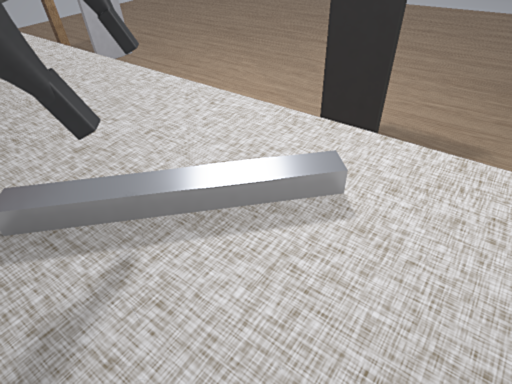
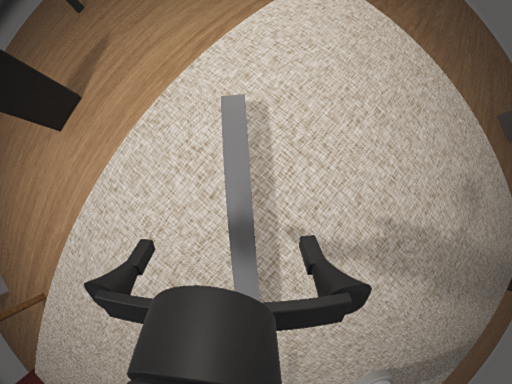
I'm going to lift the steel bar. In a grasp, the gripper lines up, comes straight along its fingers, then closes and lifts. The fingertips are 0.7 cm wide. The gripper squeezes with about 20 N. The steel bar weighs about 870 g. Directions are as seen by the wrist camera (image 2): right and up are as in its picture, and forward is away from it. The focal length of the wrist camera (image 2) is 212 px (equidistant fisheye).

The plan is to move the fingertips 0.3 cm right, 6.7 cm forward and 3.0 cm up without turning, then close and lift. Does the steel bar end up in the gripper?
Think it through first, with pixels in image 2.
Open fingertips: [186, 198] and [288, 194]
Their height above the table: 1.9 cm
Way in: clear.
The fingers overlap it by 0.3 cm from their tips.
Width at the pads: 2.4 cm
Once gripped, the pads press on it head-on.
Weight: about 870 g
Center of mass: [240, 206]
The pads can hold that.
Answer: Yes.
